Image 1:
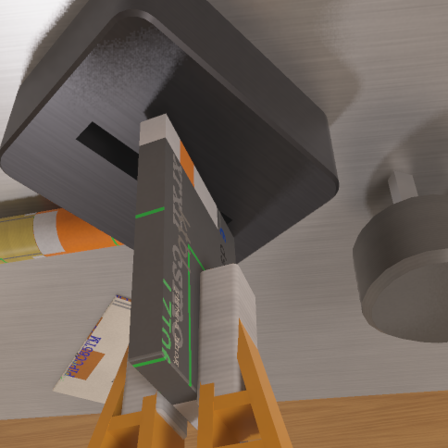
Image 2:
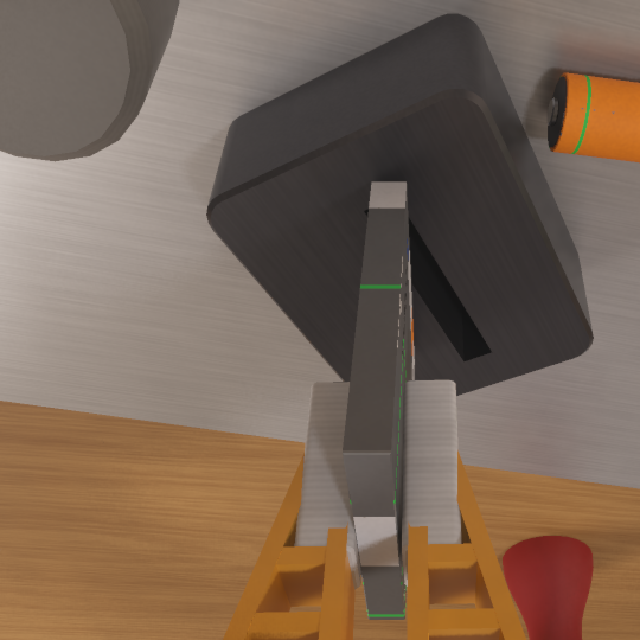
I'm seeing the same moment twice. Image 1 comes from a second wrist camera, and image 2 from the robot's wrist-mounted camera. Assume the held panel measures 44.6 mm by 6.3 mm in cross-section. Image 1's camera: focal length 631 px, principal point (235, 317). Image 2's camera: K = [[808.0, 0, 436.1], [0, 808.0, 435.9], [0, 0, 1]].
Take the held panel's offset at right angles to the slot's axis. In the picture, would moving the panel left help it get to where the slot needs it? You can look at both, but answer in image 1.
Yes

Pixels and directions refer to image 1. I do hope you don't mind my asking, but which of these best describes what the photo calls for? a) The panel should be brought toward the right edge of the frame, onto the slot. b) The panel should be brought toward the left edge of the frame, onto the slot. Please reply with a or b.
b

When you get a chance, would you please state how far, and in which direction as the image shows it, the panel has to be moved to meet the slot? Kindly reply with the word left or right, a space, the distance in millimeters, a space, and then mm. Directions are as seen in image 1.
left 8 mm

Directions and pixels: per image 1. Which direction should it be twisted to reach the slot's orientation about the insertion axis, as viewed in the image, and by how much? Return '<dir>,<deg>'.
counterclockwise,25.2

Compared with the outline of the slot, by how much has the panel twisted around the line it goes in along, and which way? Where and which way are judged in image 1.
Clockwise, 25.2°.

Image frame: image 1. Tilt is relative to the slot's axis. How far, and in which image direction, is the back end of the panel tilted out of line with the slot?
1.9° to the right

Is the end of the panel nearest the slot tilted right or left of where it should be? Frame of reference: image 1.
left

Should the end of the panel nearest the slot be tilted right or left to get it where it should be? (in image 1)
right

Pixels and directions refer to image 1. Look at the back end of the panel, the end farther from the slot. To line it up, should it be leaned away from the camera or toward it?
Toward it

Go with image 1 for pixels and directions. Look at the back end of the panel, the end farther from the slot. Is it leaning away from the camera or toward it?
Away

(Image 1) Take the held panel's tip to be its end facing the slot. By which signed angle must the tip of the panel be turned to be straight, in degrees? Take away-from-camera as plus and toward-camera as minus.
+1.8°
